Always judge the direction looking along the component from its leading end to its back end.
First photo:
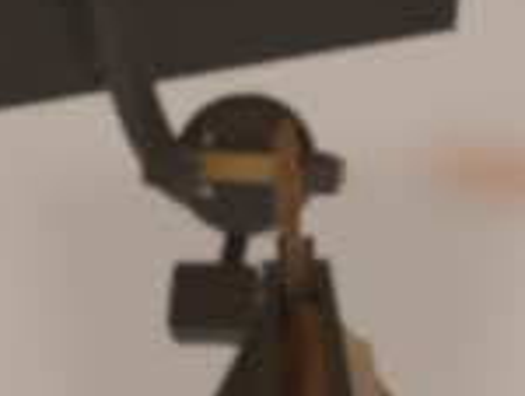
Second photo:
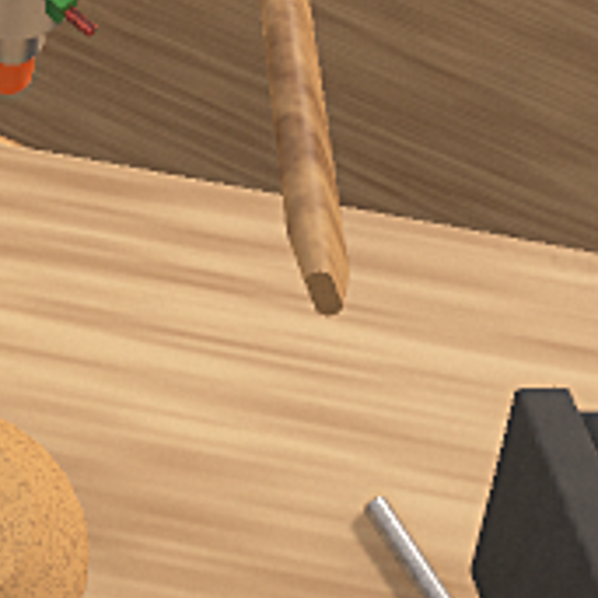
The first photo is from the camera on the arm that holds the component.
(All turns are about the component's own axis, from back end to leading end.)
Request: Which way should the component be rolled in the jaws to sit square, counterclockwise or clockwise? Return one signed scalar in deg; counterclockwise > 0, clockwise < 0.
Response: -26
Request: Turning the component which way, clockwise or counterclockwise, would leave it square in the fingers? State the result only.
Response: clockwise
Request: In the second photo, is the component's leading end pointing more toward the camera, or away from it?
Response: toward
